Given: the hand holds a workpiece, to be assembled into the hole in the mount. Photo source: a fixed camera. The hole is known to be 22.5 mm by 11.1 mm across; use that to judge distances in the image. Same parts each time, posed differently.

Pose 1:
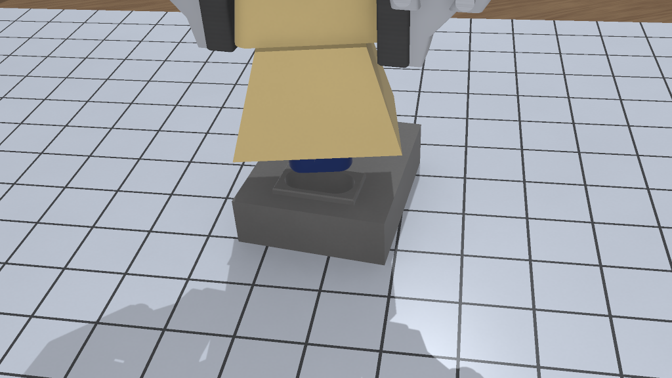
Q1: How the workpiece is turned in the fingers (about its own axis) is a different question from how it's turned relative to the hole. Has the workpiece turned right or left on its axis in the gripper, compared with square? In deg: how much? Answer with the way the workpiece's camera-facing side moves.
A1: Right, 17°

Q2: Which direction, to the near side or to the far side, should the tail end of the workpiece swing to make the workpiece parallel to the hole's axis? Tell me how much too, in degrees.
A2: 0°

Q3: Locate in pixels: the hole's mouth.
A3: x=319, y=180

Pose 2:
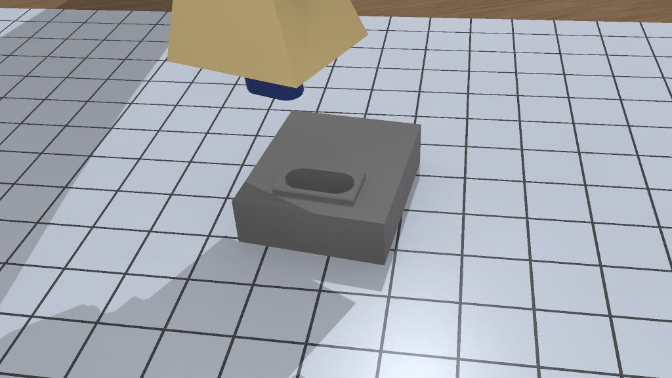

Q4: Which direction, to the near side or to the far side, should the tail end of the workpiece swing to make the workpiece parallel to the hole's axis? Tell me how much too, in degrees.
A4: Near side, 2°

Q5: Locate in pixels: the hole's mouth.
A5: x=319, y=180

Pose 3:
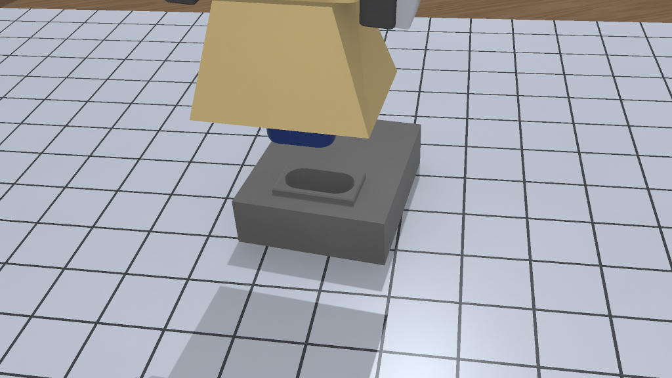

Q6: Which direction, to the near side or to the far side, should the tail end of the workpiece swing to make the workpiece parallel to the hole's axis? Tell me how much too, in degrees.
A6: Far side, 1°

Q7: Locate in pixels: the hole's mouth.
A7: x=319, y=180

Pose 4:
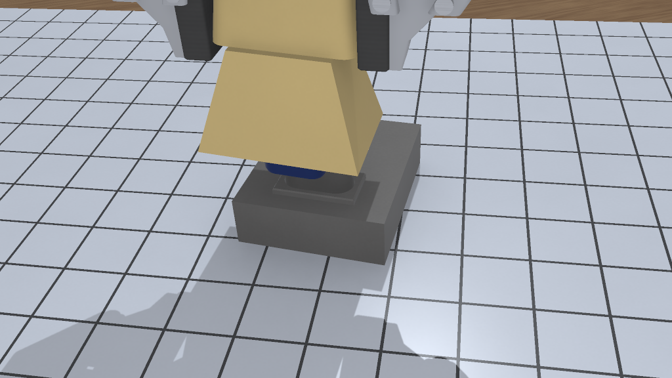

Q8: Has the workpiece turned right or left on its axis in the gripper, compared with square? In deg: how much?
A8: Left, 2°

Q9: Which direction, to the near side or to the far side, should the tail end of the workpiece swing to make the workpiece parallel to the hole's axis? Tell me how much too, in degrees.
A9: Far side, 1°

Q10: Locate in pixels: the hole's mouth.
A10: x=319, y=180

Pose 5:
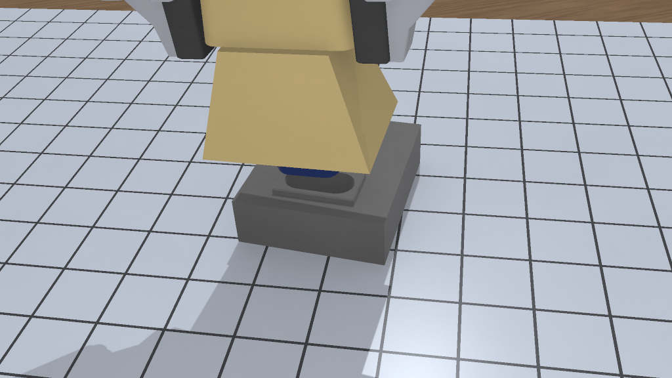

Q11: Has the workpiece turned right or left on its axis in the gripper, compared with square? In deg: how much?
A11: 0°

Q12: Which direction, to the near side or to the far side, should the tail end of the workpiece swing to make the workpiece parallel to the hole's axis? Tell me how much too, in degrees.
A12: Far side, 3°

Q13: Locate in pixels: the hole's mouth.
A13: x=319, y=180

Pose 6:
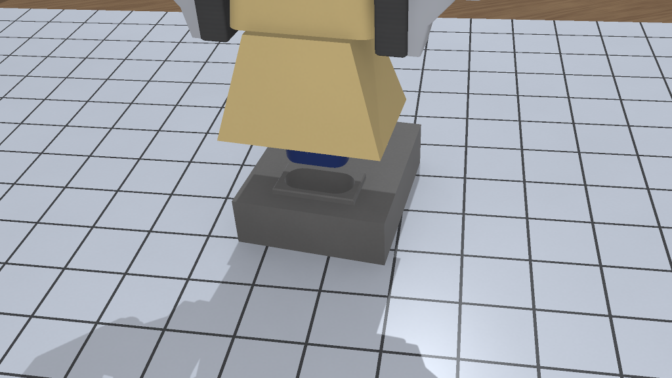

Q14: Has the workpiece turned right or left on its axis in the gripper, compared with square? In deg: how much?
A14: 0°

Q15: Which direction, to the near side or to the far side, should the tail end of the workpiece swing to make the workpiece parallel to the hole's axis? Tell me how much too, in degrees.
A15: 0°

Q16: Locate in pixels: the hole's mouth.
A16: x=319, y=180

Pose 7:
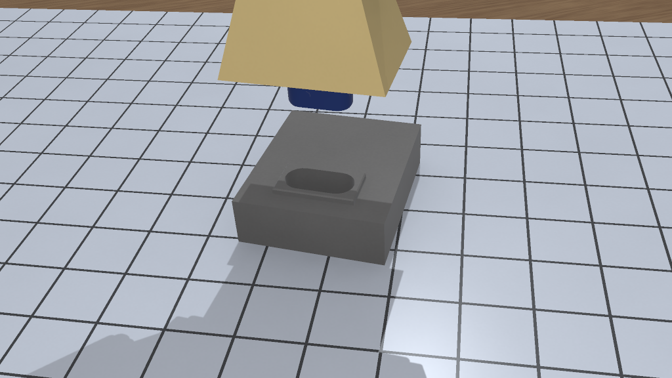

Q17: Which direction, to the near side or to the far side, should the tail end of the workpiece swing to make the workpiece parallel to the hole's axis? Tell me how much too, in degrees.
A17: 0°

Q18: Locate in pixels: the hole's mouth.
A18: x=319, y=180

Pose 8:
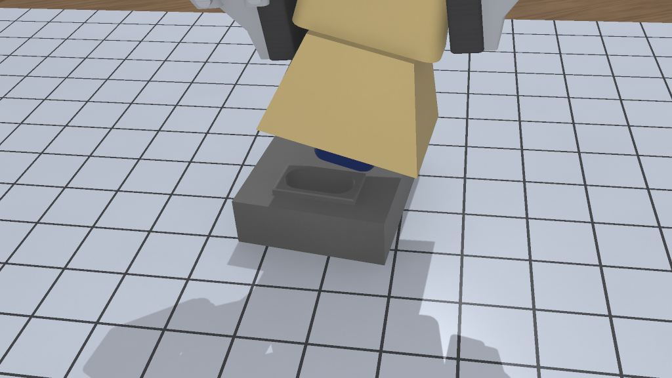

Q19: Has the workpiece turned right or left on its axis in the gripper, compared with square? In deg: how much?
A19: 0°

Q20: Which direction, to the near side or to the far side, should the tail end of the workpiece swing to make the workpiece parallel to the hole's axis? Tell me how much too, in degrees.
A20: Far side, 4°

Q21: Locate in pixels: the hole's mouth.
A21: x=319, y=180
